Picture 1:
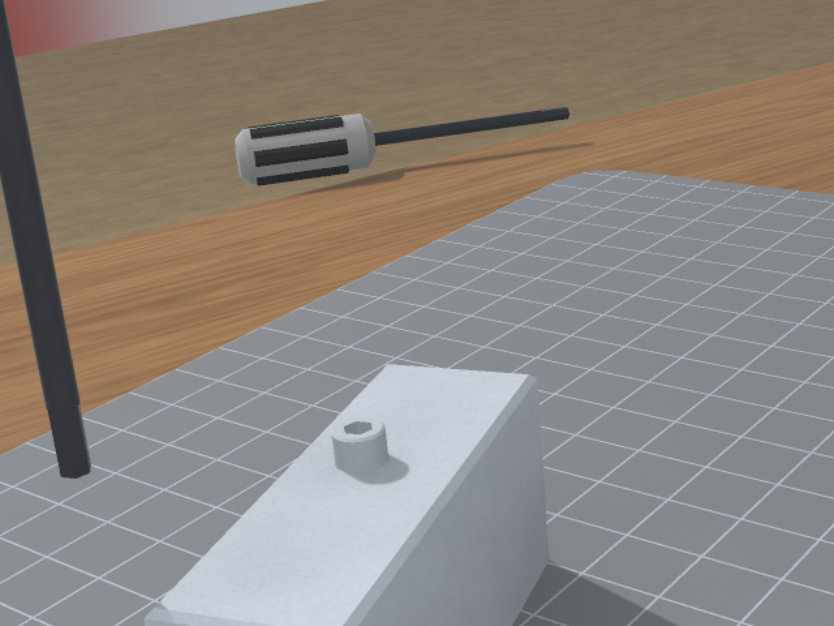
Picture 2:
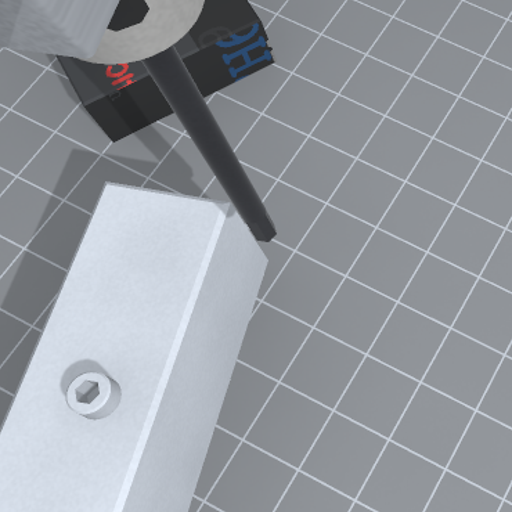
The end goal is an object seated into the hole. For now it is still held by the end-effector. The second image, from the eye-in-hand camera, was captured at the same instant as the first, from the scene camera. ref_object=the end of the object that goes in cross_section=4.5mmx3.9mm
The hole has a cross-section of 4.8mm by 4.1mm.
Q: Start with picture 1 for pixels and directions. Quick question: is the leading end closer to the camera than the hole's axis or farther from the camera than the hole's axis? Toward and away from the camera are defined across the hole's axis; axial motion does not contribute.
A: Closer

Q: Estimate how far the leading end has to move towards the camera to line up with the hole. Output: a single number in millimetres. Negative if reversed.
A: -15.5

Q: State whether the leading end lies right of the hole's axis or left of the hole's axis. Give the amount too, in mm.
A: 39.7 mm left

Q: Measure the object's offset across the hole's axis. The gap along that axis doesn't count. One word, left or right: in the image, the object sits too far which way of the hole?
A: left

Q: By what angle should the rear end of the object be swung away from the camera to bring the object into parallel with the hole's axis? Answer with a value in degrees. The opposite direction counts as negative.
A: 0

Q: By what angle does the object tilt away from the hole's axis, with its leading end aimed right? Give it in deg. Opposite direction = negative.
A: 0
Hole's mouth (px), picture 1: [358, 427]
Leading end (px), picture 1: [76, 472]
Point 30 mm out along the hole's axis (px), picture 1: [336, 236]
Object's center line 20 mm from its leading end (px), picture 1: [49, 333]
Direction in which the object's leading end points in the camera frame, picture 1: [0.09, 0.93, 0.35]
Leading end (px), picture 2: [265, 232]
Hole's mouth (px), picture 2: [87, 391]
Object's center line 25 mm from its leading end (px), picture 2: [231, 176]
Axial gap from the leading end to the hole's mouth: 7.4 mm
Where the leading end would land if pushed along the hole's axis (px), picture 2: [274, 246]
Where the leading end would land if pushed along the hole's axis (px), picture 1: [85, 521]
